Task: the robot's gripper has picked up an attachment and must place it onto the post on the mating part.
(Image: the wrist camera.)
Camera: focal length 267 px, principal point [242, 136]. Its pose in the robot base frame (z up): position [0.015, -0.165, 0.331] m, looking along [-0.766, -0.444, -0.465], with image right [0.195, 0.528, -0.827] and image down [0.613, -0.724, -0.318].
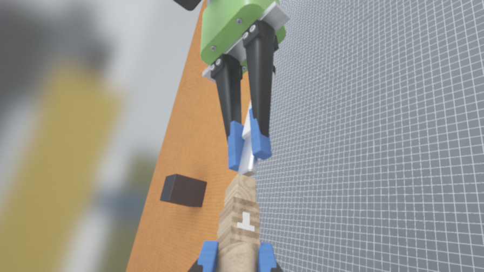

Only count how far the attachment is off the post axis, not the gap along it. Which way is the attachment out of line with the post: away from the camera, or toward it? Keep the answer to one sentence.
It is out of line away from the camera.

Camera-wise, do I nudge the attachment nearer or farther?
nearer
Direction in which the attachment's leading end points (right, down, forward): [0.04, -0.71, 0.70]
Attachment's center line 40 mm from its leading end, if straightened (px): [227, 250]

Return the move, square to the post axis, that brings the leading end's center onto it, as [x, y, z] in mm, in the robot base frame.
[1.4, 4.1, -0.4]

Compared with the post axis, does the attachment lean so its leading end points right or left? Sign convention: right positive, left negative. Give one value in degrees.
-6.9

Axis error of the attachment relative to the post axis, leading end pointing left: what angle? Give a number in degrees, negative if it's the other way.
6.9

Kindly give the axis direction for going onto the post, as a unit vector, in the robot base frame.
[-0.93, 0.30, -0.23]
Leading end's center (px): [240, 184]

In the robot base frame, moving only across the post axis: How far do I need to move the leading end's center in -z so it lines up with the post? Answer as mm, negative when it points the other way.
0.4

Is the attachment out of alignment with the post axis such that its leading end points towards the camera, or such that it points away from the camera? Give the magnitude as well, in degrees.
Away, 1.2 degrees

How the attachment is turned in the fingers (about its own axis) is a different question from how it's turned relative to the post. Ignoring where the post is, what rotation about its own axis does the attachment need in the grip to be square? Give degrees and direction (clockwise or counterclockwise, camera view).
22.3° counterclockwise

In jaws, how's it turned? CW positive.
+22.3°
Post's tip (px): [246, 175]
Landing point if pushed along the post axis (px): [241, 177]

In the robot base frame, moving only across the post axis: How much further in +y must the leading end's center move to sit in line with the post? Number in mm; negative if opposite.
4.1

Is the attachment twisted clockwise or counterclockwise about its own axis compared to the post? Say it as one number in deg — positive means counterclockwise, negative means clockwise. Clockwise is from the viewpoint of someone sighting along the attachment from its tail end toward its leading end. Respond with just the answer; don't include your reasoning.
18.9

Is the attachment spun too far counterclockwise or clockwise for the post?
Counterclockwise

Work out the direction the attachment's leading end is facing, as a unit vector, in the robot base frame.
[-0.96, 0.23, -0.13]
